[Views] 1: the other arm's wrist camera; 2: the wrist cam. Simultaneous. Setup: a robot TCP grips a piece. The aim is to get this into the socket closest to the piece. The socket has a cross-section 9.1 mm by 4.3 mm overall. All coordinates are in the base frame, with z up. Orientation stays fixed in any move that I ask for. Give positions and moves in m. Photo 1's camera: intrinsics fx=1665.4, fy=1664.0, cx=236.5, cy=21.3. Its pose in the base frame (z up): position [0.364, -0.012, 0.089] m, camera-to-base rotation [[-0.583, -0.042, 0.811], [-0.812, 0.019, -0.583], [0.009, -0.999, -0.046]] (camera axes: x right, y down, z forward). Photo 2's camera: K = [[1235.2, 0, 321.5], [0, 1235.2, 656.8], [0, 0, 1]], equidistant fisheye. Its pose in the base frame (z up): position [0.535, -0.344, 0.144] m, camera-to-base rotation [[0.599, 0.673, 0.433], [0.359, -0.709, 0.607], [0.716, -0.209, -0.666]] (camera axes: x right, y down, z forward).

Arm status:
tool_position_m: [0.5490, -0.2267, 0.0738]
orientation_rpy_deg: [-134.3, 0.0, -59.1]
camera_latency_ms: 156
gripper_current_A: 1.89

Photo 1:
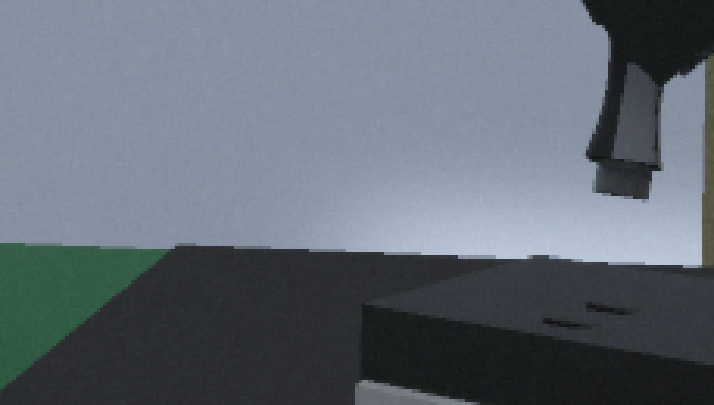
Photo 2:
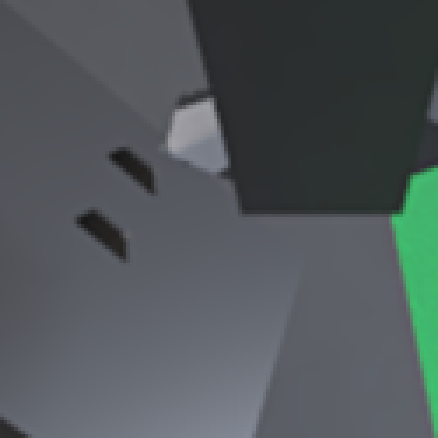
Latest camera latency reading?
156 ms
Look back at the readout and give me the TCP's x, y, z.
[0.5490, -0.2267, 0.0738]
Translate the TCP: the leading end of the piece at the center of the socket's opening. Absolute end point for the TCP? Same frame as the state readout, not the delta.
[0.5512, -0.2272, 0.0548]
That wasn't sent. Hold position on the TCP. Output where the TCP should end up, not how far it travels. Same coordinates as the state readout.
[0.5490, -0.2267, 0.0738]
